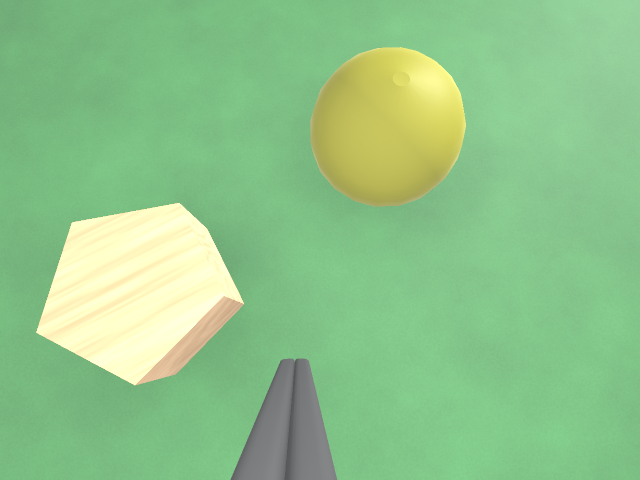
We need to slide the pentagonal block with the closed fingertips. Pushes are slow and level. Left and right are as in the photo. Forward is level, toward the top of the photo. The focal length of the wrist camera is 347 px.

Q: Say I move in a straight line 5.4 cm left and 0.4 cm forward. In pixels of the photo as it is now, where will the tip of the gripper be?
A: (153, 357)

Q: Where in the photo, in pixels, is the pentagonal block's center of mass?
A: (151, 290)

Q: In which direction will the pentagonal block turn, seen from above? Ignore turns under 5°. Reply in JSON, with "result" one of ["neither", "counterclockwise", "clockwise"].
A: {"result": "clockwise"}
